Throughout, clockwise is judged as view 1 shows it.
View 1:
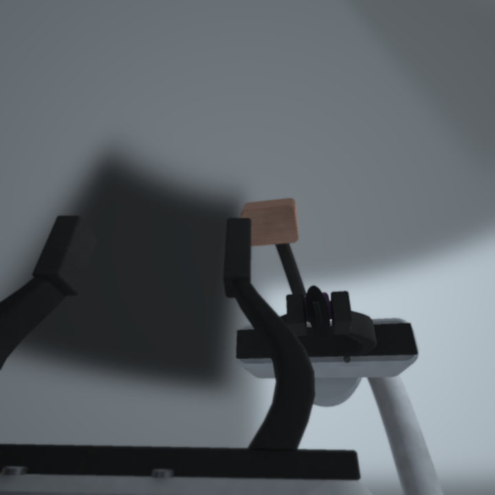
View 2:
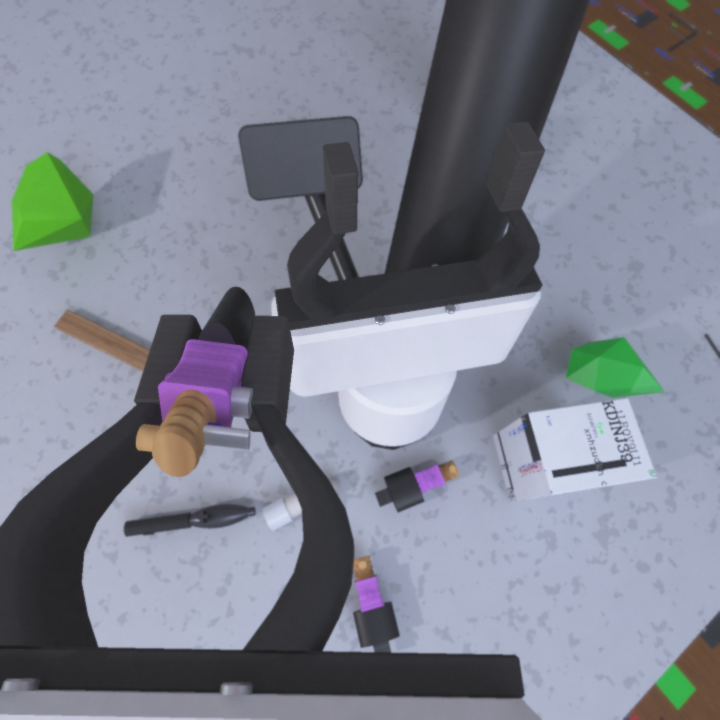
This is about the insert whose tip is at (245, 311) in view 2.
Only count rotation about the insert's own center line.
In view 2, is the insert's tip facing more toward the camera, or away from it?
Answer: Away
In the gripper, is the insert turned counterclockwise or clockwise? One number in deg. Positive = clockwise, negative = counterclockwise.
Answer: -7
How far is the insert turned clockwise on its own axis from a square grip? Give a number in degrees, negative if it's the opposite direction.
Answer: -7
